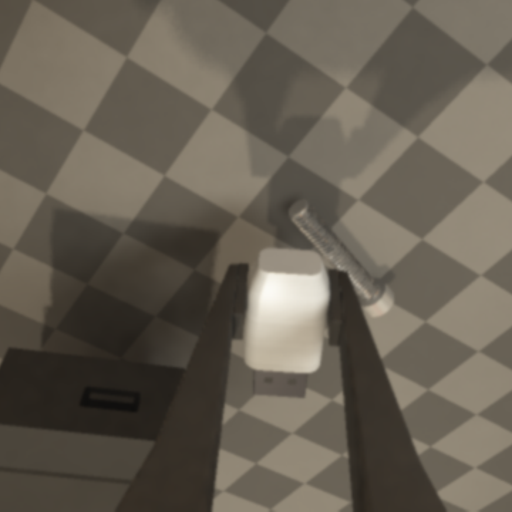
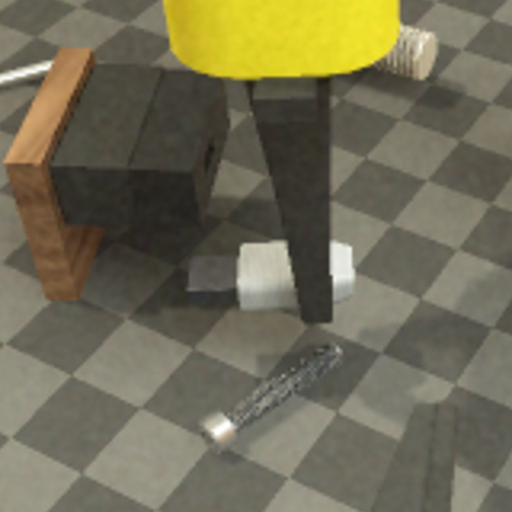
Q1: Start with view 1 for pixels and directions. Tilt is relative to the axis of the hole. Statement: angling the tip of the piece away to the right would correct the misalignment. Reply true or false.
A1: false

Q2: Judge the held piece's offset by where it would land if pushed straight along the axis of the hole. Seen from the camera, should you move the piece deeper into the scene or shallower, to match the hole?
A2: Shallower

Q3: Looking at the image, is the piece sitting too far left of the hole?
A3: No

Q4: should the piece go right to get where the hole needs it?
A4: no

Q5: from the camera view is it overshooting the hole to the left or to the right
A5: to the right
